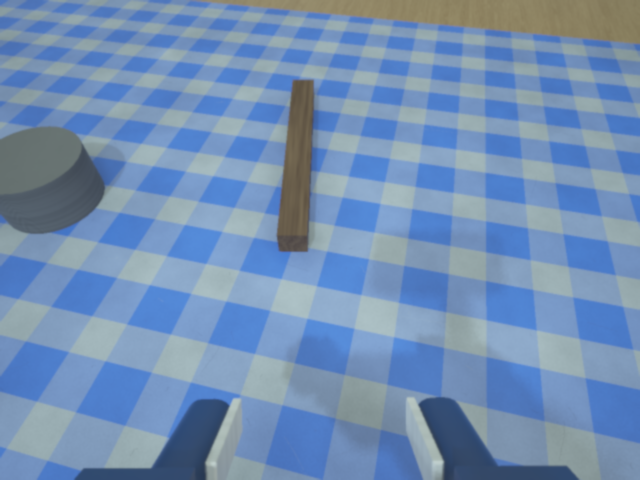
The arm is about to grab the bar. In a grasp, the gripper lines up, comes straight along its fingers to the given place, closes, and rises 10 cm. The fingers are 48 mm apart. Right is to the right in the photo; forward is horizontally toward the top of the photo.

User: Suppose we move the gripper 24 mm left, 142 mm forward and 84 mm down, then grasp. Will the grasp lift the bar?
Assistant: Yes.

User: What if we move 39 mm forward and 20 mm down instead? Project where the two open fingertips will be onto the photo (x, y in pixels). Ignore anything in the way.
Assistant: (261, 326) and (385, 325)

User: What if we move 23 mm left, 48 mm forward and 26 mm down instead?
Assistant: (209, 313) and (325, 312)
